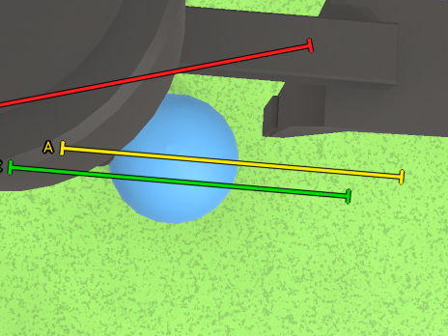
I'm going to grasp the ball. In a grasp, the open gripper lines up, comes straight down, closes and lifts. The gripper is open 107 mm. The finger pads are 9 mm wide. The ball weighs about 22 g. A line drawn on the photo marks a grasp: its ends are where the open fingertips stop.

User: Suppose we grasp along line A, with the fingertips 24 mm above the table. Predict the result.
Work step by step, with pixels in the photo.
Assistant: Open fingertips: (62, 148) and (401, 176)
Way in: clear.
The fingers overlap it by 17 mm from their tips.
Width at the pads: 40 mm
Once gripped, the pads press on it about 10° from head-on.
Weight: about 22 g
Center of mass: (173, 158), 0 mm horizontally from the middle of where it's gripped
The pads can hold that.
Answer: It's held firmly, and lifts cleanly.
